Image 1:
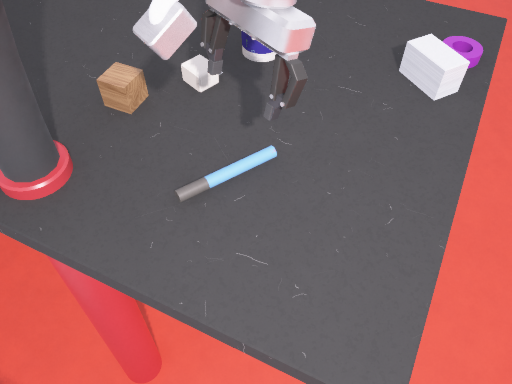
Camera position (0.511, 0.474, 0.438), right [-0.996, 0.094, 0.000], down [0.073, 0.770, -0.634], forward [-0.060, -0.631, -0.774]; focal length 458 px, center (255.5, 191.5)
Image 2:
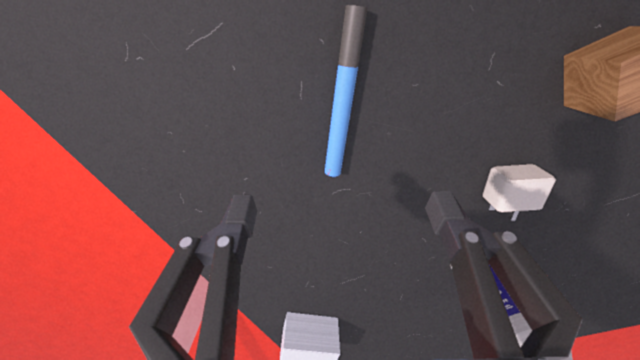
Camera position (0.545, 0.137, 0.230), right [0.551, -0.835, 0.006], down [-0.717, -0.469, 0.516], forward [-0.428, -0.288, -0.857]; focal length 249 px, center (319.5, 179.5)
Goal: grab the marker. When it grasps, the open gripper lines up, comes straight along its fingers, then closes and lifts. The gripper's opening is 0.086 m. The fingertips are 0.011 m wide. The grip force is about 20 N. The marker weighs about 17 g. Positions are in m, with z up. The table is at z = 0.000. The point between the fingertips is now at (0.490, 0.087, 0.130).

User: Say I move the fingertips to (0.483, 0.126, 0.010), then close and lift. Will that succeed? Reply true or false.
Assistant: false
